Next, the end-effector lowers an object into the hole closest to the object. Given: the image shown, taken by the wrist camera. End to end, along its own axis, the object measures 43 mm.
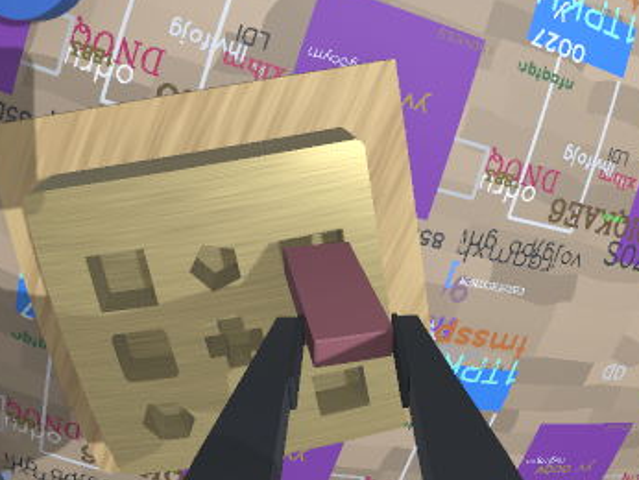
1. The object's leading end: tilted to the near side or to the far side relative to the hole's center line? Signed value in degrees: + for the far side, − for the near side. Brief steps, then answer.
Leading end at (316, 256)
30 mm back along its center line: (341, 318)
If it were straight, that would be at (333, 299)
The difference has a component of 22.1 px to the far side
At about 3.49 px/mm, that's 22.1 / 3.49 = 6.3 mm
Its tail end leans asin(6.3 / 30) = 12° that way, so its leading end points to the near side
Answer: -12

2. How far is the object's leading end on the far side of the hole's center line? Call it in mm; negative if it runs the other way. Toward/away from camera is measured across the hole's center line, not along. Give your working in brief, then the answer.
Leading end at (316, 256), hole at (313, 249)
Gap along the axis ≈ 8.2 mm
Pushed straight in, it lands at (312, 246)
Its miss has a component of 2.9 px to the near side
Scale that way ≈ 3.0 px/mm
Offset = 2.9 / 3.0 = 1.0 mm
Answer: -1.0

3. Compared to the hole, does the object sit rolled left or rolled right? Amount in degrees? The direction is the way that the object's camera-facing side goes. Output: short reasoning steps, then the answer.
Across its leading end, its midline runs from (285, 259) to (345, 253)
Matched to the hole, that would run from (286, 262) to (345, 249)
So it's rolled about 8° right
Answer: 8 deg right

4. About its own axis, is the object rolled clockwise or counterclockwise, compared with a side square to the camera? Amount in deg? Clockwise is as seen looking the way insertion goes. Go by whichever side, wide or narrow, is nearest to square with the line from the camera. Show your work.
Across its leading end, its midline runs from (285, 259) to (345, 253)
Square to the camera, that would run from (287, 267) to (344, 245)
So it's rolled about 18° clockwise
Answer: 18 deg clockwise

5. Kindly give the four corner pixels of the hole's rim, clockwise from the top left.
(279, 242), (341, 230), (346, 256), (284, 269)
